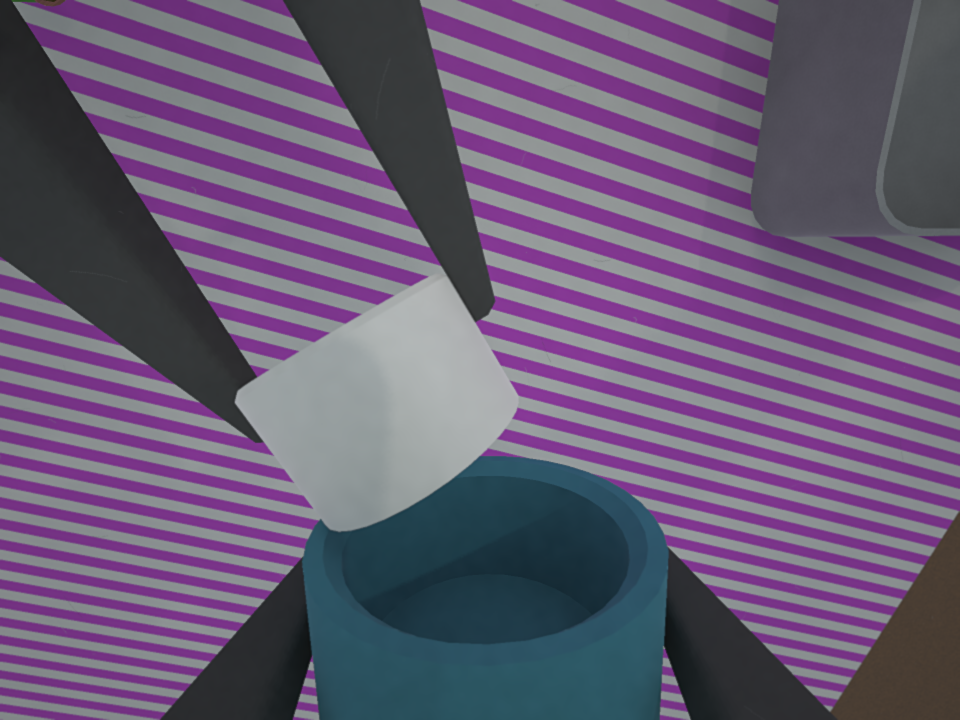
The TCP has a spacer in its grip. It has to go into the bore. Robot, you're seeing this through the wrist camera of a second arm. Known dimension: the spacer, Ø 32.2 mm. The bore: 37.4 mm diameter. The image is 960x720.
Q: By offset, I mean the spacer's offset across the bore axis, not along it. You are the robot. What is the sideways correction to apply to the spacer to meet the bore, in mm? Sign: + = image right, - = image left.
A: +8.3 mm

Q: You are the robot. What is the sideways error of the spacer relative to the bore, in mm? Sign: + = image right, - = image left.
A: -8.3 mm

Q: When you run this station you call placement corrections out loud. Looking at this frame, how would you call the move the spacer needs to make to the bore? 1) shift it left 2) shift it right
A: 2

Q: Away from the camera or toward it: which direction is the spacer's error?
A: Away from the camera.

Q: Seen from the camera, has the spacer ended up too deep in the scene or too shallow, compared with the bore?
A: Too deep

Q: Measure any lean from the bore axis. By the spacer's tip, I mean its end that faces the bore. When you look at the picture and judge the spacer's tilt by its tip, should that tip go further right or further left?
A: The tip should go further left.

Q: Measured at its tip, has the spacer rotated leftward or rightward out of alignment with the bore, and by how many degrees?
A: Rightward, 29°
